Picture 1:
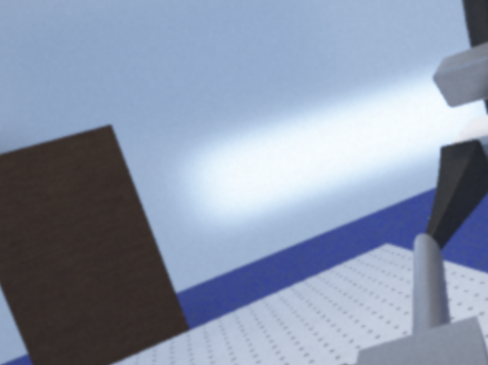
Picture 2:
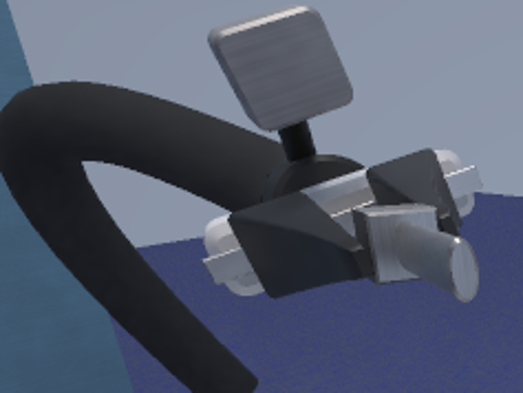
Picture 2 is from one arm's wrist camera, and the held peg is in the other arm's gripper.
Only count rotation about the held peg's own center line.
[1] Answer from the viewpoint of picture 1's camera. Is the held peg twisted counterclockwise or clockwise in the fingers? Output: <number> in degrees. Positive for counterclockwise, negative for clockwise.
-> 15

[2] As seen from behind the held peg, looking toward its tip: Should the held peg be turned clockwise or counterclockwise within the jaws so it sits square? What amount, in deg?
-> Clockwise, 15 degrees

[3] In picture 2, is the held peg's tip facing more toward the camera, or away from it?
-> Toward

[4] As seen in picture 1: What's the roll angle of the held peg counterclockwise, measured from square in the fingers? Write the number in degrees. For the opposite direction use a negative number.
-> 15

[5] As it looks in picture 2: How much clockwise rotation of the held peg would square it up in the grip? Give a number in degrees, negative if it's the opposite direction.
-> -15
